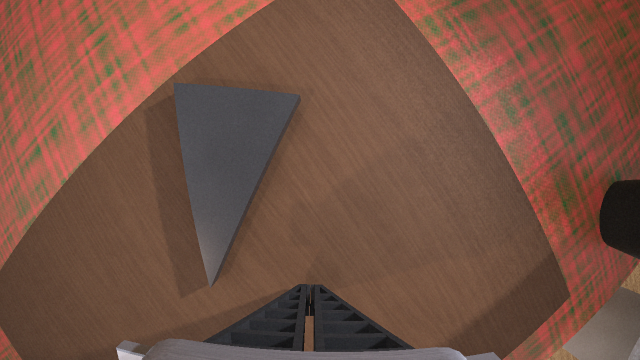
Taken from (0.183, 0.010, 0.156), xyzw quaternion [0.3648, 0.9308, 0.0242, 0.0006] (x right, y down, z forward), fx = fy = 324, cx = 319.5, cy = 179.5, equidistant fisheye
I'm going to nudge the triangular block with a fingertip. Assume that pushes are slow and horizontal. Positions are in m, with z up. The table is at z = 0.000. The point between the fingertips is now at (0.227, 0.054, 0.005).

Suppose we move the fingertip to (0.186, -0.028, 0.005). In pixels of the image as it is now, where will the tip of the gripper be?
(257, 111)

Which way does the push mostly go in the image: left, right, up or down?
up

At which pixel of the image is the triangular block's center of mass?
(226, 156)

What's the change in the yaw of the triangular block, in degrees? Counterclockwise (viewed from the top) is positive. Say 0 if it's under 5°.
26

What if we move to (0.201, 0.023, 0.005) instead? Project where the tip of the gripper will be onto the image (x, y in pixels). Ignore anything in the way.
(305, 212)

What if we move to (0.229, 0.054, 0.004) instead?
(307, 292)

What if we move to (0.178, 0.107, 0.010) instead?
(449, 298)
